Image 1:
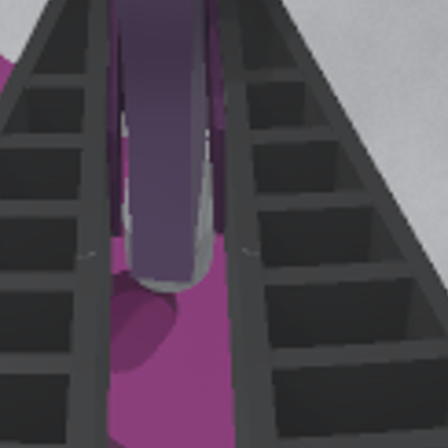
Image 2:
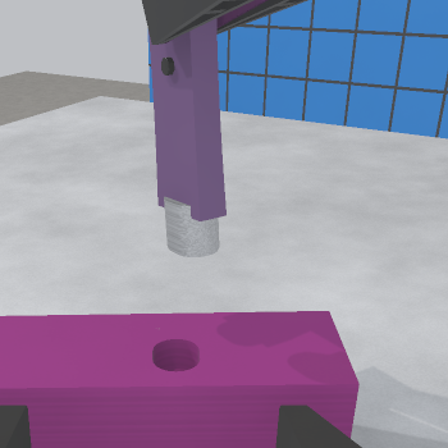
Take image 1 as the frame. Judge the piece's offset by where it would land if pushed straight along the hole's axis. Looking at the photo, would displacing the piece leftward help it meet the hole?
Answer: Yes
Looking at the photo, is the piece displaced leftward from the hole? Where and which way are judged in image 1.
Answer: No
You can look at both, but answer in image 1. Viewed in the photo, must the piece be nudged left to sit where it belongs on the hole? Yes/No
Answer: Yes
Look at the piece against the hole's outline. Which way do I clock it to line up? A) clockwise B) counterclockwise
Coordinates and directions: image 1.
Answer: A
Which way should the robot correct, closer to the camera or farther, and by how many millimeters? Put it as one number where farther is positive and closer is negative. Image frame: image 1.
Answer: -1 mm
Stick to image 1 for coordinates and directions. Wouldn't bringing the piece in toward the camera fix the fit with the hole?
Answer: Yes
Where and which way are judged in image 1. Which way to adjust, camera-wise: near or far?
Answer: Near.
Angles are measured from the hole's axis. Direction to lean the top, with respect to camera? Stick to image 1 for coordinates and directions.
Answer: Toward the camera.
